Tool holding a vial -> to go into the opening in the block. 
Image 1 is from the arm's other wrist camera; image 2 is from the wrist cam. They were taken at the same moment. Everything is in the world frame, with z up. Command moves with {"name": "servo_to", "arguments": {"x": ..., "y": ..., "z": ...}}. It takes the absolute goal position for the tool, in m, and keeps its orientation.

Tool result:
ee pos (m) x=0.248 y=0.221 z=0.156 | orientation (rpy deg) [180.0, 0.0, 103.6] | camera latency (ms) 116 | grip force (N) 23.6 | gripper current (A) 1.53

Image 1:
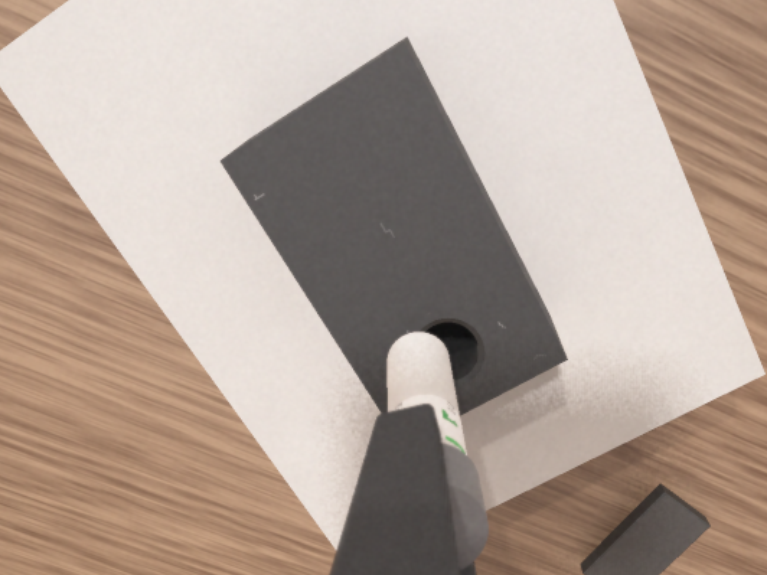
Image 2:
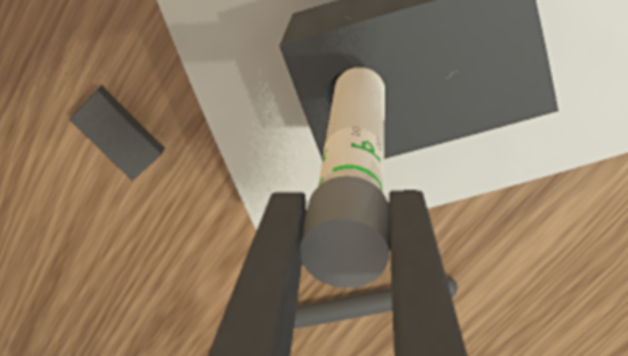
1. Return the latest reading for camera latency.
116 ms

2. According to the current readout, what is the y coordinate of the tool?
0.221
